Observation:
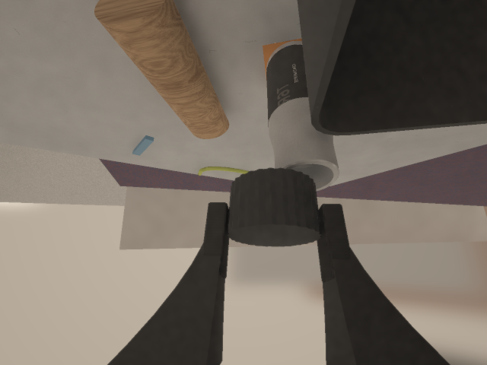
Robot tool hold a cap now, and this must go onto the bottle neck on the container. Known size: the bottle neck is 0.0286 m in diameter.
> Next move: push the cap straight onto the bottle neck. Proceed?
No. Tilt the cap's rear end 3.6° closer to the camera, pivoting on its leading end. Move the cap 15 mm right and 7 mm farther from the camera. Then slide it straight on.
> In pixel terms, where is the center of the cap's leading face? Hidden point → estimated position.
[272, 189]
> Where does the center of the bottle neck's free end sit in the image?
[306, 178]
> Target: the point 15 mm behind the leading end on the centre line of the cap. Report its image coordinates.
[272, 222]
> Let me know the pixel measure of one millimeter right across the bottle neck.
2.3
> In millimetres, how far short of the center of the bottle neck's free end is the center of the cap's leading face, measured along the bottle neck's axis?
8 mm
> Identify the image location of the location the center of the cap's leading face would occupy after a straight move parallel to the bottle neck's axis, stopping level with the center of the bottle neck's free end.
[271, 174]
